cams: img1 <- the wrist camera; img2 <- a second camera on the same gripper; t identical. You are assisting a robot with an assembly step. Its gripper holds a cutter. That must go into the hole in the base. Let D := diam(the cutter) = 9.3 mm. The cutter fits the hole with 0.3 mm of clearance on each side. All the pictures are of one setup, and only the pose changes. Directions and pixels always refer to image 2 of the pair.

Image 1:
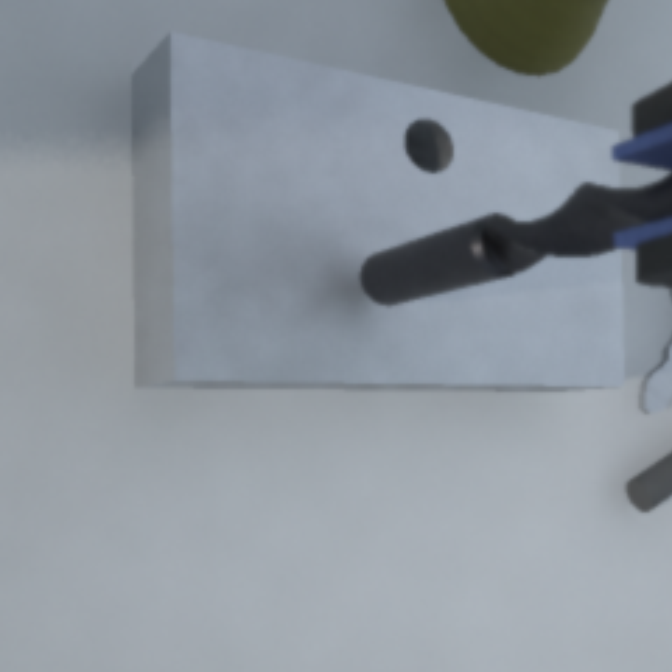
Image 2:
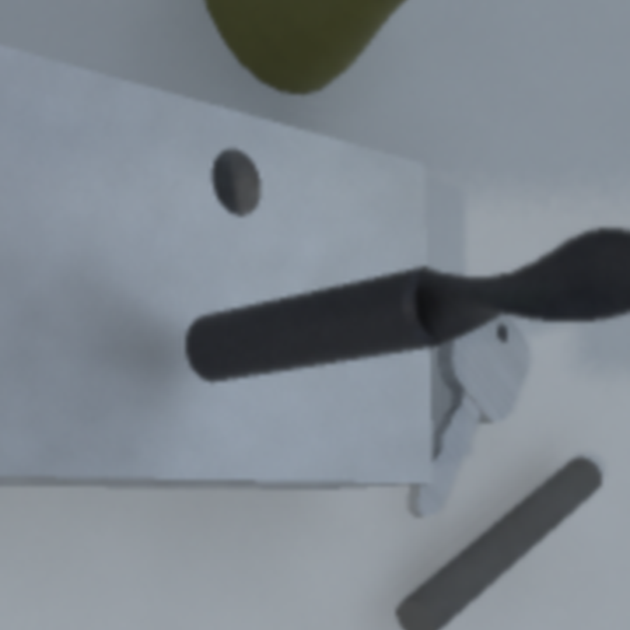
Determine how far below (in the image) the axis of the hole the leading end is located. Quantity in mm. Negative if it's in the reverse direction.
21.5
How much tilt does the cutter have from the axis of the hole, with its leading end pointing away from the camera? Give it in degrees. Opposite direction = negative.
0
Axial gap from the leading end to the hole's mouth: 5.5 mm

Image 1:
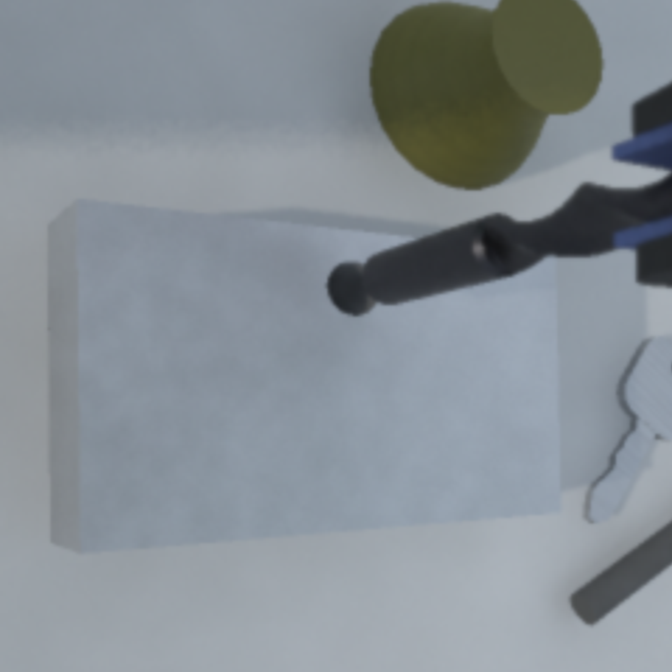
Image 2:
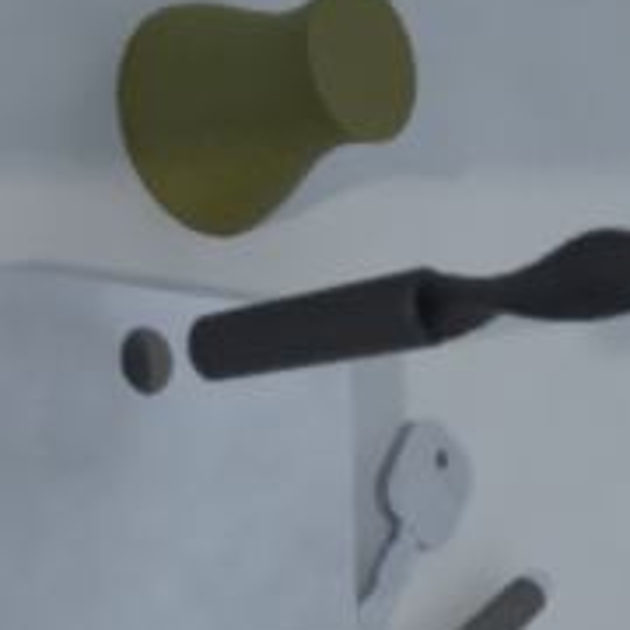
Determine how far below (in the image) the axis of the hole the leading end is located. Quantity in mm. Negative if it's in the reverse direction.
0.0
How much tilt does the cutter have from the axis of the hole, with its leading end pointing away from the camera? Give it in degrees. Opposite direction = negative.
0
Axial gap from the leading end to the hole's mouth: 13.3 mm

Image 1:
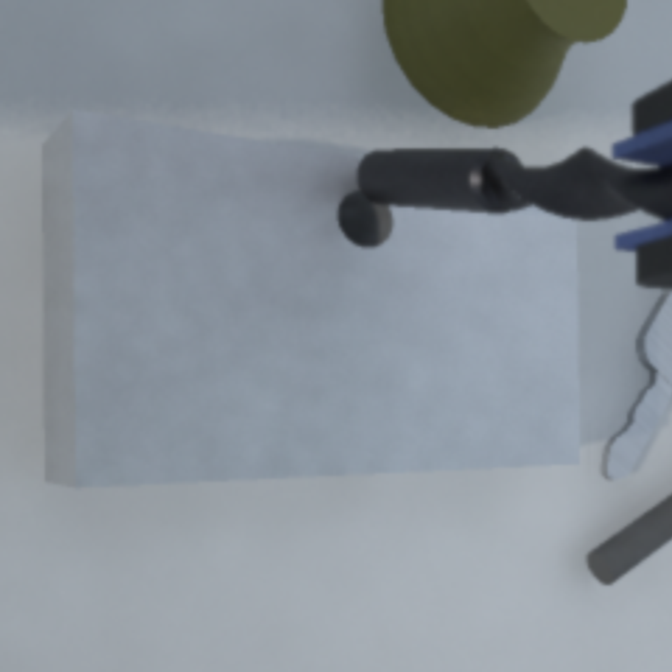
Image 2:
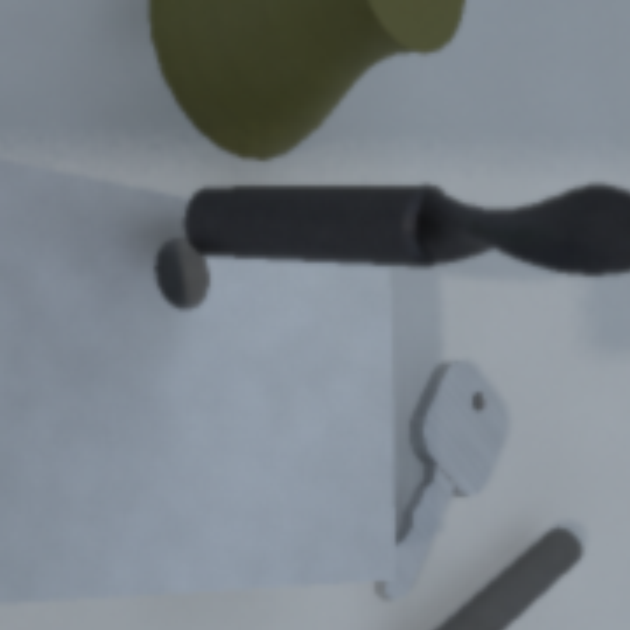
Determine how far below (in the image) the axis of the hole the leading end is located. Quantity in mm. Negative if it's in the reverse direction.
-6.0
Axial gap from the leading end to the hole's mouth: 3.6 mm

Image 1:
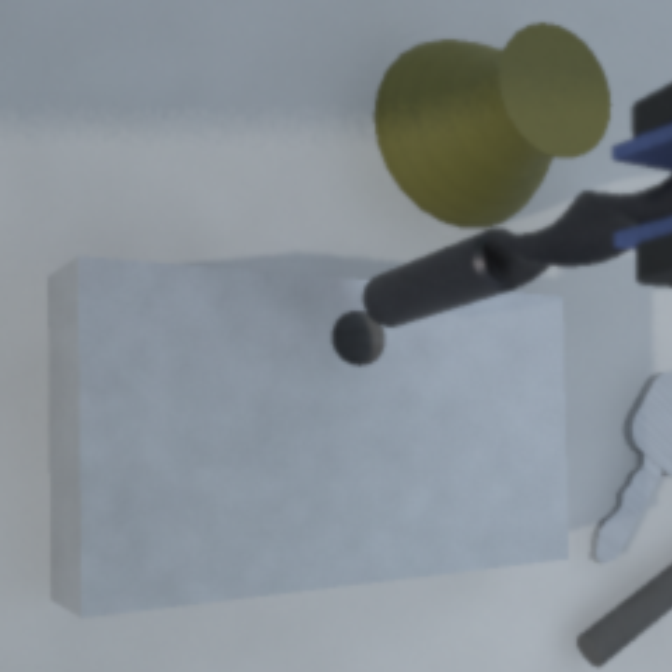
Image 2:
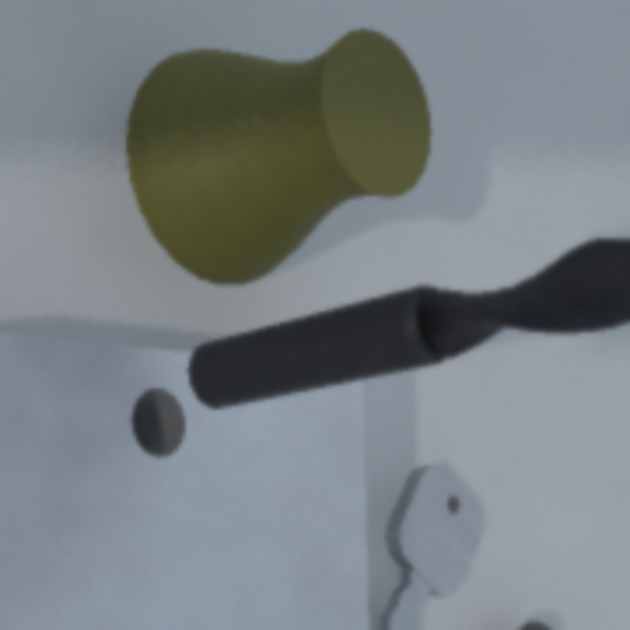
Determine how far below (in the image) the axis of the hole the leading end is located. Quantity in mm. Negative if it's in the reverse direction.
-5.4
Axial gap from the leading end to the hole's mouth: 10.3 mm

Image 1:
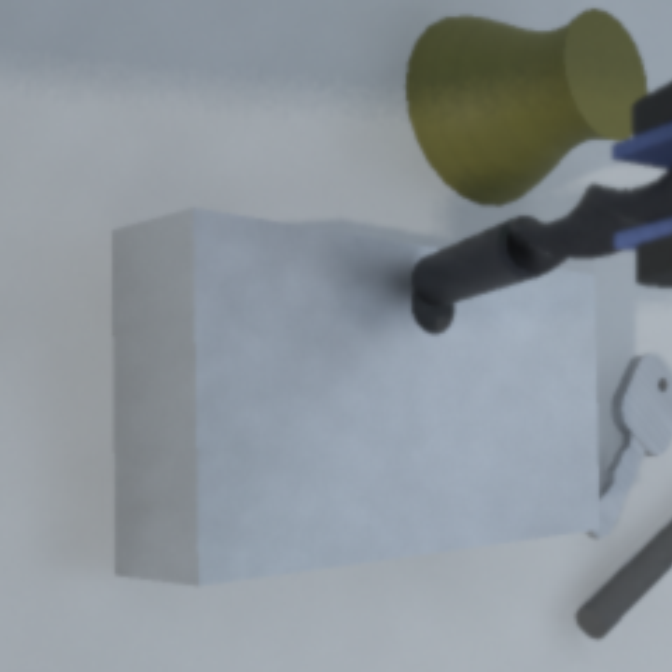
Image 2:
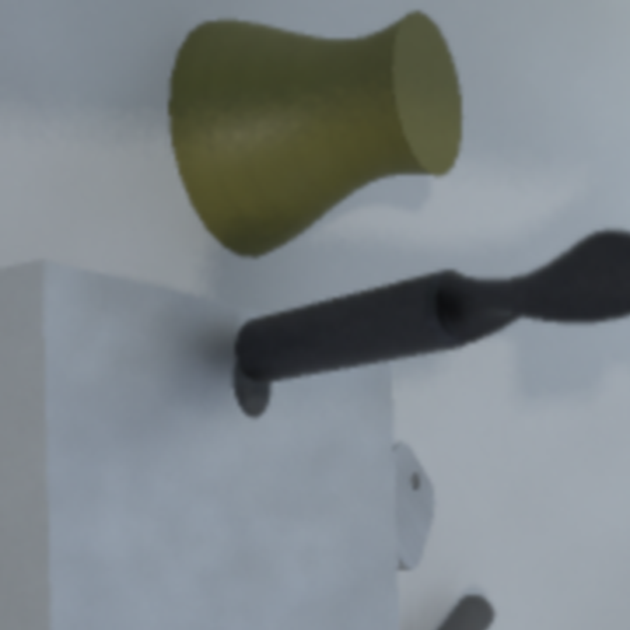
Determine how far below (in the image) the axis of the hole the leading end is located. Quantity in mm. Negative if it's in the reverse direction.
-4.4
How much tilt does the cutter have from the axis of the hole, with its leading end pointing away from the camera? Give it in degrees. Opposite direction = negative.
20
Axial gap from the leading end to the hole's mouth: 1.4 mm
